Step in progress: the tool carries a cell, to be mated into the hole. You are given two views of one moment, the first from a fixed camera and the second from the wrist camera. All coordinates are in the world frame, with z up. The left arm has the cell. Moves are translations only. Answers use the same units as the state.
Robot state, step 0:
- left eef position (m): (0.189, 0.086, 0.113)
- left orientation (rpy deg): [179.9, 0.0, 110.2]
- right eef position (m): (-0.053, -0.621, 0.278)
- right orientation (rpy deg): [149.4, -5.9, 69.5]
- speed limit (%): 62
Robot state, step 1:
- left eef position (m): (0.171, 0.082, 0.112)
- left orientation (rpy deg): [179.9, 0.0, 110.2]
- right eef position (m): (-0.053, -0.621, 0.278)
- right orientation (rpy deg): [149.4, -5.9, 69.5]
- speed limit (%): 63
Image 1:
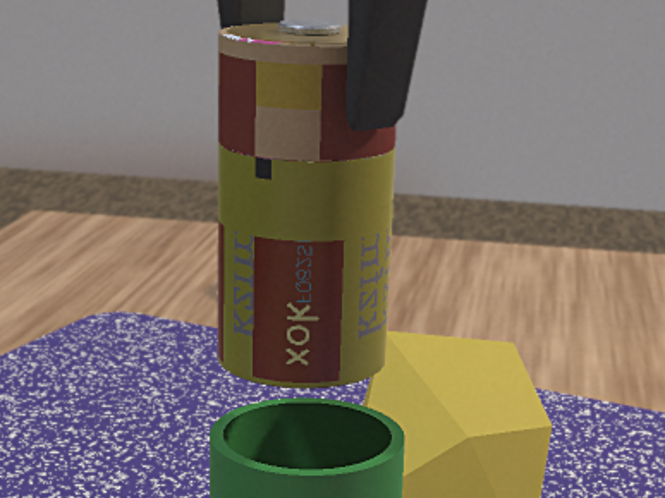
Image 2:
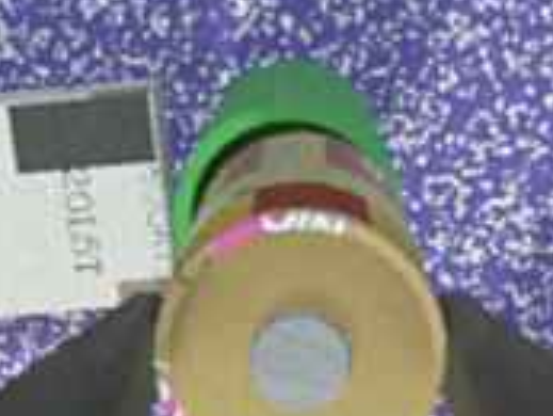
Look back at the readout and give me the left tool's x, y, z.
(0.171, 0.082, 0.112)
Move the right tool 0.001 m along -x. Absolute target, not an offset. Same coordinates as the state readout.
(-0.054, -0.621, 0.278)
